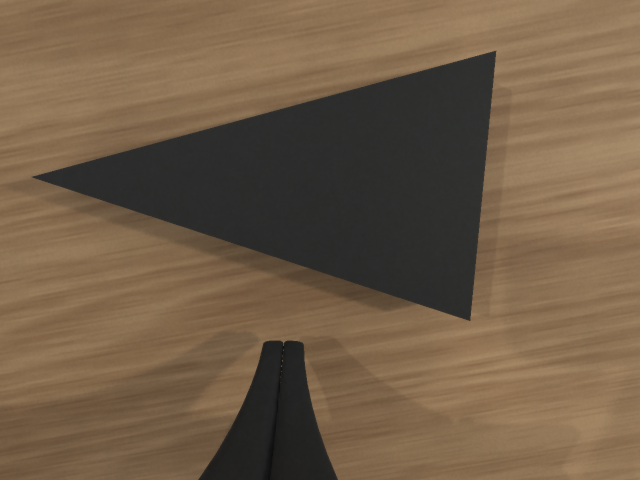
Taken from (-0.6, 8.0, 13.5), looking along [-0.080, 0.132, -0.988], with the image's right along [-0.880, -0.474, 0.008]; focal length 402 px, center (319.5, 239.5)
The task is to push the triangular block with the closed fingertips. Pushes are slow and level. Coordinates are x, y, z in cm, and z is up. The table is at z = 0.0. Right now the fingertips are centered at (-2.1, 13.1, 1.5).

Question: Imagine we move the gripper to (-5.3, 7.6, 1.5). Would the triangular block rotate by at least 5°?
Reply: Yes
